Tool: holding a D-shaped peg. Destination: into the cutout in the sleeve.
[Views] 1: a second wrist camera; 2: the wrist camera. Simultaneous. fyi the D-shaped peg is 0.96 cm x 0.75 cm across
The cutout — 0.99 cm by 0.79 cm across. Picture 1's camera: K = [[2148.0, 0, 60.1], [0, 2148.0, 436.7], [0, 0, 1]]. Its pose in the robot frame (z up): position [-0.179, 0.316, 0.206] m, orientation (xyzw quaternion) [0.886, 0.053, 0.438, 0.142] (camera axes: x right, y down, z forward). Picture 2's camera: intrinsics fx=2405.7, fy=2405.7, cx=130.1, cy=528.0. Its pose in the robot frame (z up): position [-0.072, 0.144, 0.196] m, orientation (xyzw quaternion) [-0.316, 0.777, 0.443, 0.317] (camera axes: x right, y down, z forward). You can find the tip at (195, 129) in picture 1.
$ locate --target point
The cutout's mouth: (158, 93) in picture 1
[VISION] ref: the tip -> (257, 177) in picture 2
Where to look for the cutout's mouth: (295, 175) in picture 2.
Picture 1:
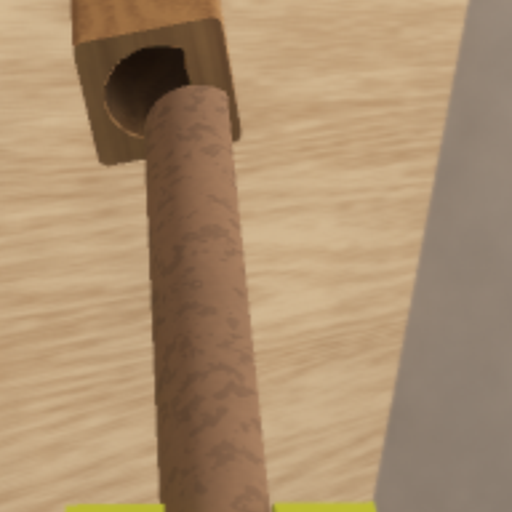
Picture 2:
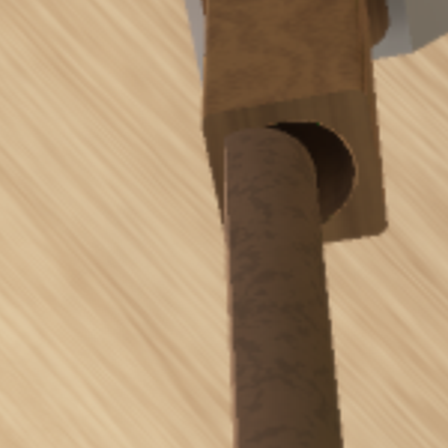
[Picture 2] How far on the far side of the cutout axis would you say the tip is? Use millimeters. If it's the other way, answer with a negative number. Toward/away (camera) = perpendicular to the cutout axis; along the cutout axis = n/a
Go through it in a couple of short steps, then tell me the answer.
Picture 2: tip at (257, 177), cutout at (295, 175)
Picture 1: tip at (195, 129), cutout at (158, 93)
Let g be the gap along the axis, d the offset away from picture 2's camera, and s the offset to the right in picture 2
s ≈ -3.2 mm
In picture 2 it looks 0.1 mm out along the axis: 0.47 g + 0.89 d + 0.01 s = 0.1
In picture 1 it looks 3.6 mm out along the axis: 0.54 g - 0.84 d - 0.06 s = 3.6
Solving: g = 3.6 mm, d = -1.7 mm
Answer: -1.7
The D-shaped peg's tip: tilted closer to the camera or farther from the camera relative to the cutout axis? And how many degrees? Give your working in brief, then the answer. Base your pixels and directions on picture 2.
If it were straight, the D-shaped peg would be seen about 28° from end-on
It's seen about 30° from end-on
Its back end leans 30 - 28 = 2° farther from the camera, so its tip points closer to the camera
Answer: 2° closer
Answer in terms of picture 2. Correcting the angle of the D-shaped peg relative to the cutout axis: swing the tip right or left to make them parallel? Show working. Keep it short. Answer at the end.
Tip at (257, 177)
30 mm back along its center line: (270, 390)
If it were straight, that would be at (258, 374)
The difference has a component of 12.5 px right
At about 13.92 px/mm, that's 12.5 / 13.92 = 0.9 mm
Its back end leans asin(0.9 / 30) = 2° that way, so its tip points left
Answer: right
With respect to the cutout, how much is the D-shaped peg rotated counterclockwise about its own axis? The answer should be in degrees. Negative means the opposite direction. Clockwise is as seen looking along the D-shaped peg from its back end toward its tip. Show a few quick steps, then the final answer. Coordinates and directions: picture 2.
Across its tip, its midline runs from (211, 178) to (303, 177)
Matched to the cutout, that would run from (212, 185) to (302, 169)
So it's rolled about 11° clockwise
Answer: -11
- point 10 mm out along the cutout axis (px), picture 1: (165, 154)
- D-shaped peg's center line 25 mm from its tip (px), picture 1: (208, 284)
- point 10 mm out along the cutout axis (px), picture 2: (297, 233)
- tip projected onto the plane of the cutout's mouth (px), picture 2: (257, 157)
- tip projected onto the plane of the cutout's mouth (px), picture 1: (193, 108)
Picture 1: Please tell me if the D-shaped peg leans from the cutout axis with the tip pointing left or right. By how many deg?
1° right
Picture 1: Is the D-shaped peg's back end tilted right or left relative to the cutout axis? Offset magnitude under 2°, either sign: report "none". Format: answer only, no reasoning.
none
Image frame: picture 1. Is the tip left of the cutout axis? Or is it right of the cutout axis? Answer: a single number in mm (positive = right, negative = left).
3.0
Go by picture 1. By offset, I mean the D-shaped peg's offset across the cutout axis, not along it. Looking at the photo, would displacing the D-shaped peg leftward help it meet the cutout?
Yes
